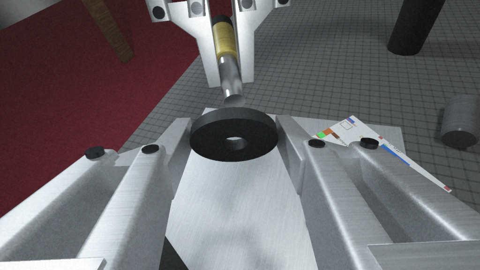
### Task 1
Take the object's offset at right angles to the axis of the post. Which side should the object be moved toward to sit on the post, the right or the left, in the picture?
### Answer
right
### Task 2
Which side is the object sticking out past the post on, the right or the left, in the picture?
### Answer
left
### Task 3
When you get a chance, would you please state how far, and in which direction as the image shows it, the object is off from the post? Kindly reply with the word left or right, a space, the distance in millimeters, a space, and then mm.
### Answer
left 3 mm
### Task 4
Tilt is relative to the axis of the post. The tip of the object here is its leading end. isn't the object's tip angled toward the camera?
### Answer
yes
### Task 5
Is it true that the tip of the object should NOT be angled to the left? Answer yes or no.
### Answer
no
